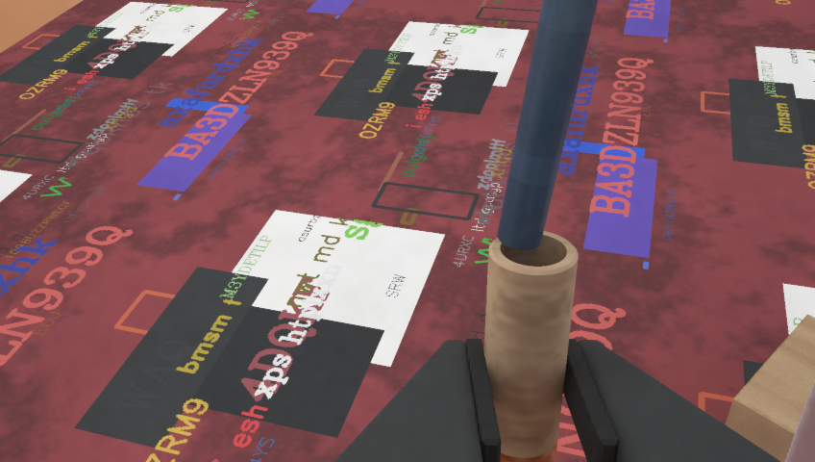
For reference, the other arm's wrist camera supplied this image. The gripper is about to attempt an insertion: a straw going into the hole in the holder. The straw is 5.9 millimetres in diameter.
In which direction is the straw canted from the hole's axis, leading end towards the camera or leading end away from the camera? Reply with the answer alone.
Away

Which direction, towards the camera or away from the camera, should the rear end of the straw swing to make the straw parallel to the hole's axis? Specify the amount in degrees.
5.0° away

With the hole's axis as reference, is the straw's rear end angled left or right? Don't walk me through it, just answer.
Right

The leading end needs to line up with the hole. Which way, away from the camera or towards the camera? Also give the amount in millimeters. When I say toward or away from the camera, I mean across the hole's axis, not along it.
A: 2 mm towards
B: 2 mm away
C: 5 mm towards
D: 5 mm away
A

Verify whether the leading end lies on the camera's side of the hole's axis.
No
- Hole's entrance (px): [533, 249]
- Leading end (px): [519, 237]
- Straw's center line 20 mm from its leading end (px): [548, 98]
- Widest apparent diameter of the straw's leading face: 45 px
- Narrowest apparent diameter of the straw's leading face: 25 px
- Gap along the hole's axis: 1 mm
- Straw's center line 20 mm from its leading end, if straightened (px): [528, 90]
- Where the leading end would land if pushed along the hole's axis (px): [518, 241]
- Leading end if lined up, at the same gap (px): [533, 245]
